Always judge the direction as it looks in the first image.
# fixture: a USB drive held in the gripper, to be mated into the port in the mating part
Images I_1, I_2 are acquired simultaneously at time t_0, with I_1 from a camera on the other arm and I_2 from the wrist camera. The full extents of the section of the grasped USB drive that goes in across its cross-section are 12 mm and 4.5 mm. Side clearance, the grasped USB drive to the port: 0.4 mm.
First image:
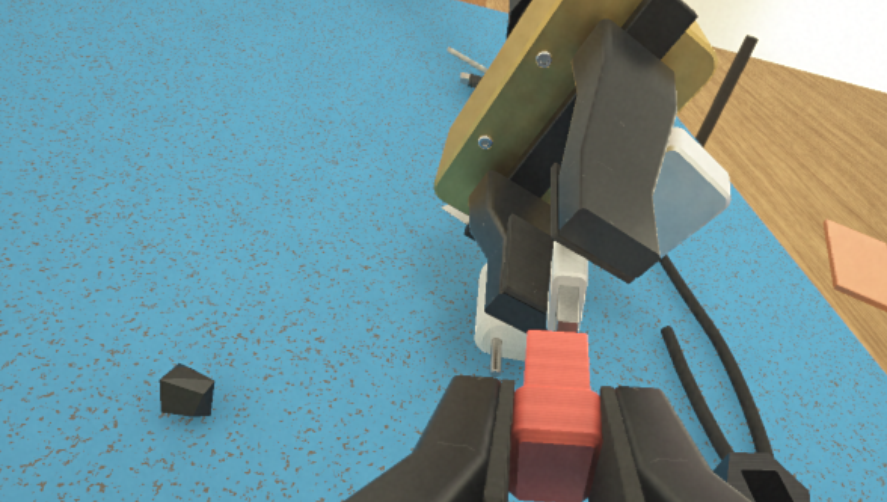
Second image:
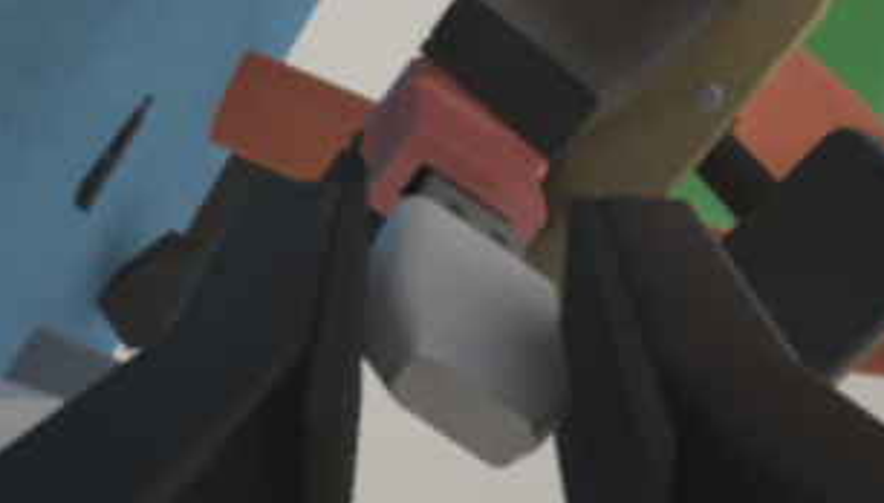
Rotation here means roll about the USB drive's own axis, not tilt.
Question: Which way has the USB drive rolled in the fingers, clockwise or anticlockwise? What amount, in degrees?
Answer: 32 deg anticlockwise

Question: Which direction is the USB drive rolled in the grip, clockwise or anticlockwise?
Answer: anticlockwise

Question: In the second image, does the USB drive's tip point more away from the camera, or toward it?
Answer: away
